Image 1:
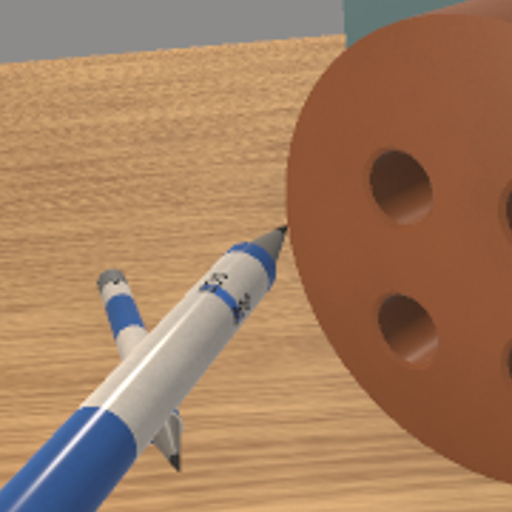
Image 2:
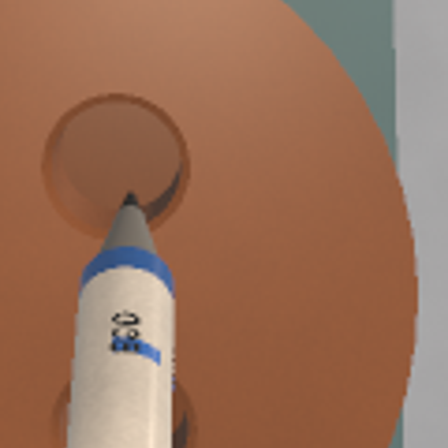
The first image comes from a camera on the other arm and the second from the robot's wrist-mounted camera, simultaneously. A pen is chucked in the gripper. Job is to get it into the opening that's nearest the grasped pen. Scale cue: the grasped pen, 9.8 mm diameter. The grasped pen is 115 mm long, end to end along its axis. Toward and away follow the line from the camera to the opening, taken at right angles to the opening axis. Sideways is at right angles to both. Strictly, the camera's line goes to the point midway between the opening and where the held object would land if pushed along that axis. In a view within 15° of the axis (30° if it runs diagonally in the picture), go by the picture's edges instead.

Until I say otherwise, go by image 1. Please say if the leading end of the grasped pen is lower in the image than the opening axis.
no

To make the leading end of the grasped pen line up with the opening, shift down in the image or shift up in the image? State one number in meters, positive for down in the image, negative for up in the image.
+0.0029

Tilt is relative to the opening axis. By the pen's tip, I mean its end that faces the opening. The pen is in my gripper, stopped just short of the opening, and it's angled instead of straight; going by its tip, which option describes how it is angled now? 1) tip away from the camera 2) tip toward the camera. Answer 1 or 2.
1

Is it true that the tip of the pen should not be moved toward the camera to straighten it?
No
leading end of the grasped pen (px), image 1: (285, 227)
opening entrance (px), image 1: (397, 189)
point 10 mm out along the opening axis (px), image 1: (367, 203)
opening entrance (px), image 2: (115, 167)
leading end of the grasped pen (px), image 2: (131, 195)
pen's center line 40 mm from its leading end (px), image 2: (120, 414)
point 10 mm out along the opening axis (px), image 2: (113, 176)
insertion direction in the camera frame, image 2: [-0.02, -0.05, 1.00]
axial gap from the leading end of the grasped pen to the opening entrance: 0.0339 m
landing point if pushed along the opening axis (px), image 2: (138, 161)
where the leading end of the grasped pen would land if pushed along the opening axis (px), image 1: (393, 176)

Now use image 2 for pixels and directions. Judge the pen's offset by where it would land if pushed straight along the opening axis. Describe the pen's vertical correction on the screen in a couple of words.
Move it down

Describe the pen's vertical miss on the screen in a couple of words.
Too far up
